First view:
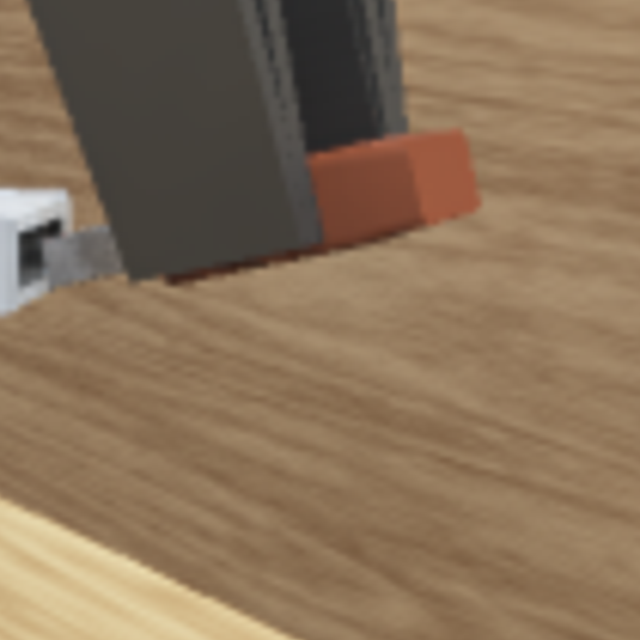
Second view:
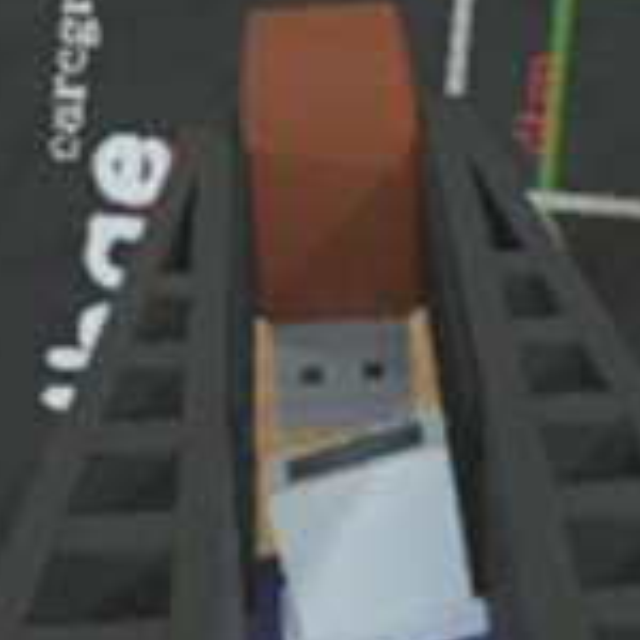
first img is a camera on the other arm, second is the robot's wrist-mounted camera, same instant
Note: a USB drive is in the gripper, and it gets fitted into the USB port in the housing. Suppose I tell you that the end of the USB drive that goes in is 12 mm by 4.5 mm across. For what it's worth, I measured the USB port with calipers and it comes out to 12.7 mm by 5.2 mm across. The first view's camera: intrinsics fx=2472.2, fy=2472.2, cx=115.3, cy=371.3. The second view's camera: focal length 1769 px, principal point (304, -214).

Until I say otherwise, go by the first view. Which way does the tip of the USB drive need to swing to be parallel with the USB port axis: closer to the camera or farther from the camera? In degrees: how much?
closer, 15°
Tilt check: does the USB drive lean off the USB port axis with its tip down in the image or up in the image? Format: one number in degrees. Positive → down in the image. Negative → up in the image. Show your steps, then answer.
Tip at (78, 256)
30 mm back along its center line: (367, 193)
If it were straight, that would be at (400, 272)
The difference has a component of 76.1 px up in the image
At about 11.52 px/mm, that's 76.1 / 11.52 = 6.6 mm
Its rear end leans asin(6.6 / 30) = 13° that way, so its tip points down in the image
So: 13
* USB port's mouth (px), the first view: (41, 251)
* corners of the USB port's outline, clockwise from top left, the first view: (17, 233), (64, 214), (64, 269), (18, 290)
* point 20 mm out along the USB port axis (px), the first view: (251, 262)
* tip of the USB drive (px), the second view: (344, 411)
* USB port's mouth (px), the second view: (354, 452)
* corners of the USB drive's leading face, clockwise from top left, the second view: (275, 399), (409, 391), (414, 423), (276, 432)
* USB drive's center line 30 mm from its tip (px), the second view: (327, 107)
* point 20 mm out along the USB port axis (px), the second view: (290, 237)
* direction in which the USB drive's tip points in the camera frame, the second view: [0.05, 0.95, 0.31]
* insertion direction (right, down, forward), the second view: [0.28, 0.96, 0.06]
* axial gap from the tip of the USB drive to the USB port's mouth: 3.7 mm
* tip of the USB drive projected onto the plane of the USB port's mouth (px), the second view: (355, 450)
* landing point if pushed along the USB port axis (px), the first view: (41, 254)
